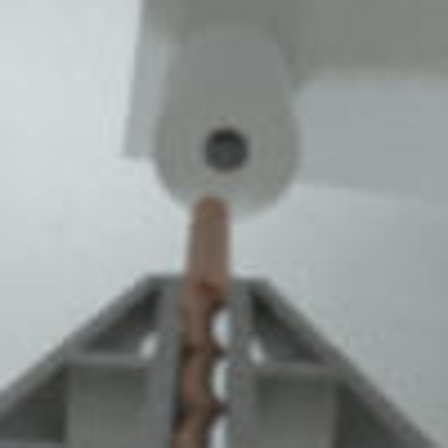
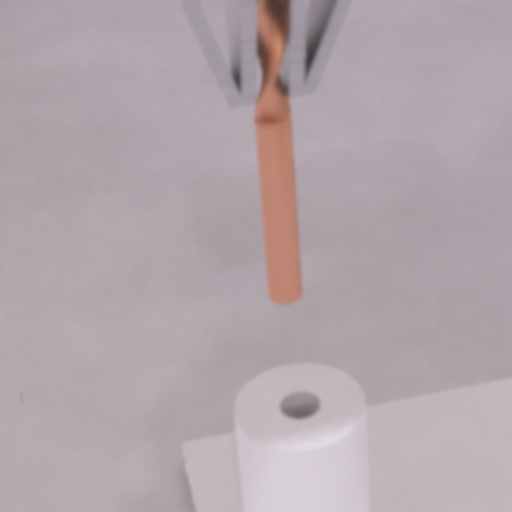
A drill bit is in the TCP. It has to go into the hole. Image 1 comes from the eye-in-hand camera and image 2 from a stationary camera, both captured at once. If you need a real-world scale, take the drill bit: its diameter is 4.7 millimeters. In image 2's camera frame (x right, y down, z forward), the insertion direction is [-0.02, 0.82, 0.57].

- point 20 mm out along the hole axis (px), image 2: (293, 298)
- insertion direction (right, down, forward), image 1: [0.07, -0.30, 0.95]
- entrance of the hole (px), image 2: (300, 405)
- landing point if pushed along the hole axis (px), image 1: (212, 164)
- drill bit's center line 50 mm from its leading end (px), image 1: (200, 389)
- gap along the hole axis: 22.2 mm
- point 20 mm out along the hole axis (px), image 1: (225, 192)
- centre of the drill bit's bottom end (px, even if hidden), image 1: (210, 213)
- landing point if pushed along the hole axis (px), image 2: (293, 416)

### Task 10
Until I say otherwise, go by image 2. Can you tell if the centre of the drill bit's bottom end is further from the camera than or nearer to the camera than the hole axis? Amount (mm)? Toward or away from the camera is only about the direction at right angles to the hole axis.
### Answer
nearer, 2.3 mm
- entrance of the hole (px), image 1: (225, 150)
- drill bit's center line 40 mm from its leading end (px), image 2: (267, 36)
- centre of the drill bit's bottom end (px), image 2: (285, 296)
